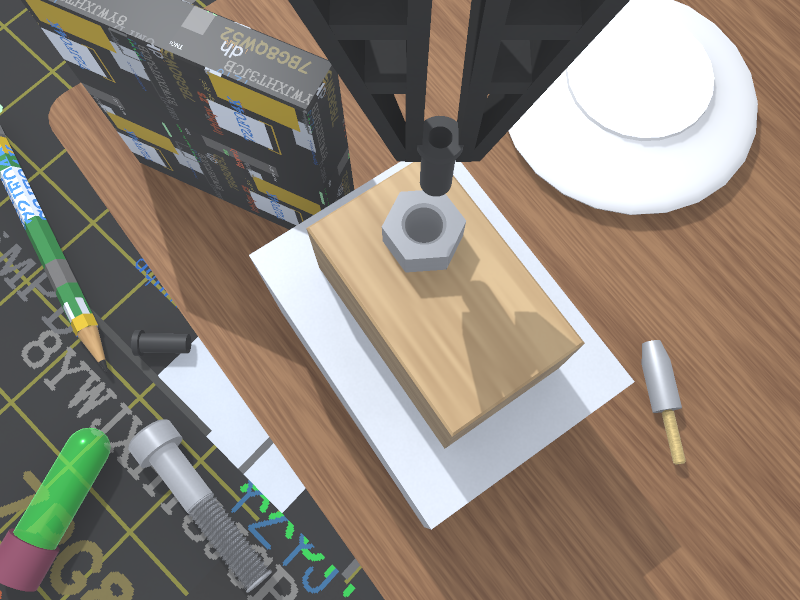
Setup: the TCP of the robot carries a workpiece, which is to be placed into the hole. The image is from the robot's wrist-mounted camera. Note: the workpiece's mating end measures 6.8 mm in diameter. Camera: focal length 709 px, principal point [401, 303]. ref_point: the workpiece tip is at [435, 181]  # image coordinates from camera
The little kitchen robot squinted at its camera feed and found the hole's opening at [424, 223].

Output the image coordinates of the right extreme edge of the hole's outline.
[443, 225]

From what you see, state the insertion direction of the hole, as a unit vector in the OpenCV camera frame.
[0.00, 0.29, 0.96]

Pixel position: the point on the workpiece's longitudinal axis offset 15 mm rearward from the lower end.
[439, 146]

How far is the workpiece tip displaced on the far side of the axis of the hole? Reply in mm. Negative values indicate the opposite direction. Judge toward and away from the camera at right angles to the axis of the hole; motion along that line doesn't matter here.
+3

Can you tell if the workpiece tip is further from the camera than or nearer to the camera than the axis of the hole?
further

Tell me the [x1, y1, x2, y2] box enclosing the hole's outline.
[404, 206, 443, 241]

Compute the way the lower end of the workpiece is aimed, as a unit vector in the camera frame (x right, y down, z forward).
[0.00, 0.29, 0.96]

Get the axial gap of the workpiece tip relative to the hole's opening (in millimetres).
14 mm

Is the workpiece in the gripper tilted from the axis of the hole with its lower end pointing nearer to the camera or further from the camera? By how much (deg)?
0°

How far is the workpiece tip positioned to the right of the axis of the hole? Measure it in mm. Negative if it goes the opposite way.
+2

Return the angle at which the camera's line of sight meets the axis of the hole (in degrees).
23°

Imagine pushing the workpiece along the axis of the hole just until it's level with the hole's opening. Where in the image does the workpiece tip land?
[432, 210]
